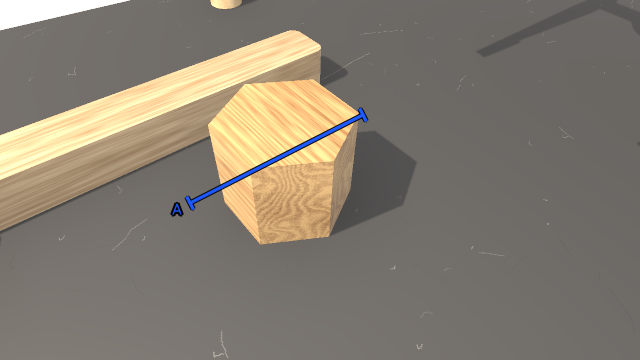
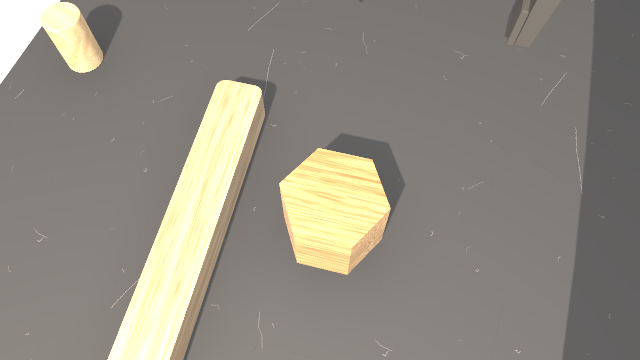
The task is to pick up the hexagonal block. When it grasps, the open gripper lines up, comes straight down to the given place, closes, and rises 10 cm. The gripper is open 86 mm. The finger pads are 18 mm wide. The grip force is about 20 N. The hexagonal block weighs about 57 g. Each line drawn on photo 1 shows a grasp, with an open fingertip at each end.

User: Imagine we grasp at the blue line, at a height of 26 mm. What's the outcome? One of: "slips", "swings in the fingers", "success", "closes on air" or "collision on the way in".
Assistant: success
